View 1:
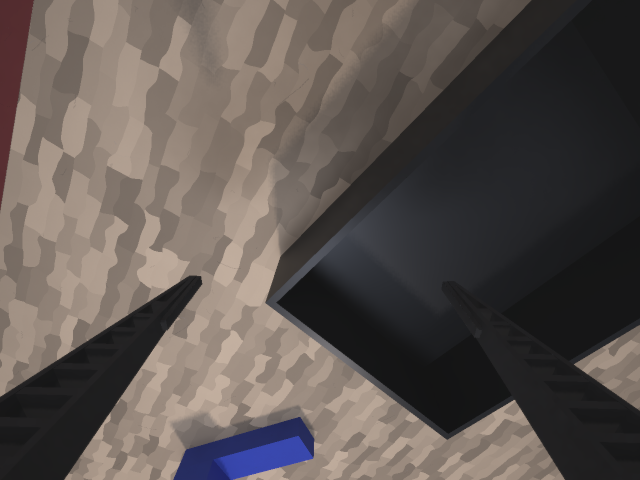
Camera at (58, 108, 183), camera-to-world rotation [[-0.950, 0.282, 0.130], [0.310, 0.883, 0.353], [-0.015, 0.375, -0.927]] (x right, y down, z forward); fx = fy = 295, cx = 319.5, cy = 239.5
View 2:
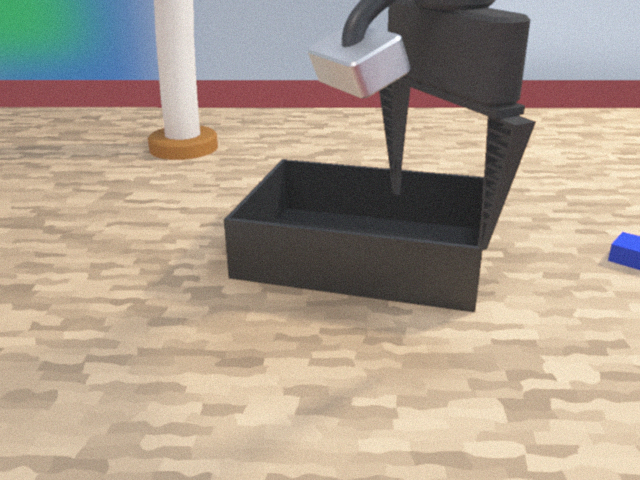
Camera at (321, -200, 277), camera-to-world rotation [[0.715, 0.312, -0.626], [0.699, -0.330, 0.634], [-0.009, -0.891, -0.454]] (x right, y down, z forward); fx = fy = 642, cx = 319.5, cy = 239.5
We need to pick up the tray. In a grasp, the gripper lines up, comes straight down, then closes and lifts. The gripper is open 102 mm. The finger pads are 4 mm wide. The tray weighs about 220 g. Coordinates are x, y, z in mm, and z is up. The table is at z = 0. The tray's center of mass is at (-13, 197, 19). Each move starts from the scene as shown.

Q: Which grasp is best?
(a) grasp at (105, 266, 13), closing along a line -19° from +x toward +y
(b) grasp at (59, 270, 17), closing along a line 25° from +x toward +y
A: (b)

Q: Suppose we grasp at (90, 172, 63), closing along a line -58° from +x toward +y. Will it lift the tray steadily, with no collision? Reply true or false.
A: false

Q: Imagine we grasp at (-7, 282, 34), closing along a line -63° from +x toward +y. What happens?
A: It's held firmly, and lifts cleanly.

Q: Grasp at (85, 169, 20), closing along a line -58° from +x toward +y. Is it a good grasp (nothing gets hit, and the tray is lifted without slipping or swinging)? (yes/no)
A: yes

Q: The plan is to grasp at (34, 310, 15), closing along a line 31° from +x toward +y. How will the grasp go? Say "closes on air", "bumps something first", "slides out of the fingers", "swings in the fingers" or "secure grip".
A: bumps something first

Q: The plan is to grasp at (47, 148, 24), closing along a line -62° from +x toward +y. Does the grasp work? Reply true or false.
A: true

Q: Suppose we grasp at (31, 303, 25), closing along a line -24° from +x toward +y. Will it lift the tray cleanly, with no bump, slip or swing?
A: No

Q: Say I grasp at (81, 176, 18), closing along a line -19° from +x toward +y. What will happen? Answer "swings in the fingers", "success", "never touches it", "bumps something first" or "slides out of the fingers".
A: swings in the fingers
